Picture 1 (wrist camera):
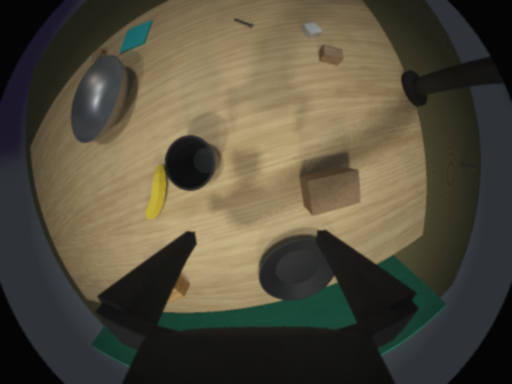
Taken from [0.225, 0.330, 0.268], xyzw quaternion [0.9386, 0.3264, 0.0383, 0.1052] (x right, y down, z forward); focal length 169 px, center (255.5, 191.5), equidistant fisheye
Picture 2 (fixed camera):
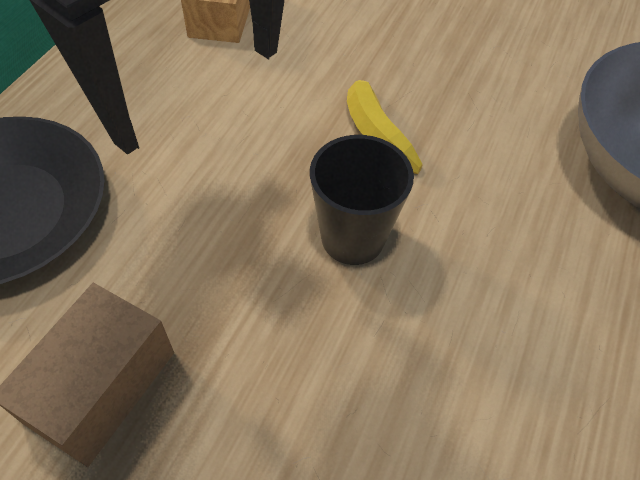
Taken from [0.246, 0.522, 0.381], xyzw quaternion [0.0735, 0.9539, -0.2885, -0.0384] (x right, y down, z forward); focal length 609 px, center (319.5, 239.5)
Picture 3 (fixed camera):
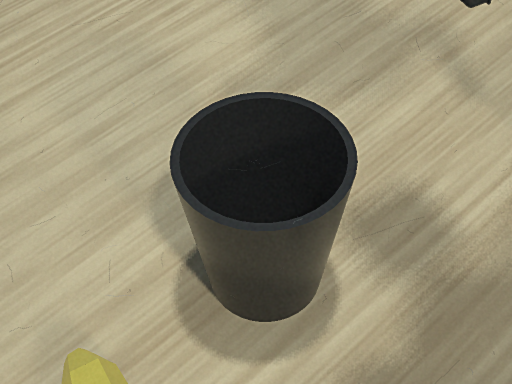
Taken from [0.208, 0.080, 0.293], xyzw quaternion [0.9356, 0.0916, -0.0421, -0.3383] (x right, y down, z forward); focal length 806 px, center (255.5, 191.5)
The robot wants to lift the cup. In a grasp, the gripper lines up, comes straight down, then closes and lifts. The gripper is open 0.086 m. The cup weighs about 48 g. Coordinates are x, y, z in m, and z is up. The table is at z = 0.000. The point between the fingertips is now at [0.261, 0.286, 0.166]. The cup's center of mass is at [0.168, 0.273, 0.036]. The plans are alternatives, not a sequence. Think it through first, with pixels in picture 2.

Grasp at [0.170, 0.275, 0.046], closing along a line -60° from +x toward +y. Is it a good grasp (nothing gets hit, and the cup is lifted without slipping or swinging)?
Open fingertips: [315, 166] and [397, 244]
Their height above the table: 0.046 m
Way in: clear.
The fingers overlap it by 0.031 m from their tips.
Width at the pads: 0.065 m
Once gripped, the pads press on it head-on.
Weight: about 48 g
Center of mass: [356, 209], 0.003 m horizontally from the middle of where it's gripped
The pads can hold that.
Answer: Yes.

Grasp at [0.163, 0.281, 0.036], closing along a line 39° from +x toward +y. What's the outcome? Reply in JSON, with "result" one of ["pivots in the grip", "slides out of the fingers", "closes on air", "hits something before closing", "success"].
Open fingertips: [324, 255] and [402, 182]
Their height above the table: 0.036 m
Way in: clear.
The fingers overlap it by 0.040 m from their tips.
Width at the pads: 0.065 m
Once gripped, the pads press on it head-on.
Weight: about 48 g
Center of mass: [356, 209], 0.009 m horizontally from the middle of where it's gripped
The pads can hold that.
Answer: {"result": "success"}

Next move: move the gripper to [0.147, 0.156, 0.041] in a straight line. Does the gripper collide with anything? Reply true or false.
Path of the gripper's tip: [200, 96] to [354, 88]
Height above the table: 0.166 m to 0.041 m
Nothing is in the way.
Answer: false

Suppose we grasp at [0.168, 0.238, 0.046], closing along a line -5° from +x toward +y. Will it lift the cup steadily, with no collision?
Open fingertips: [288, 164] and [406, 160]
Their height above the table: 0.046 m
Way in: clear.
The fingers overlap it by 0.030 m from their tips.
They meet a corner or a slope.
That's too steep for friction to hold.
Answer: No.

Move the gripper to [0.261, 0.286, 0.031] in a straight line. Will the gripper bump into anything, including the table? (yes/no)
Path of the gripper's tip: [200, 96] to [226, 244]
Height above the table: 0.166 m to 0.031 m
Nothing is in the way.
Answer: no
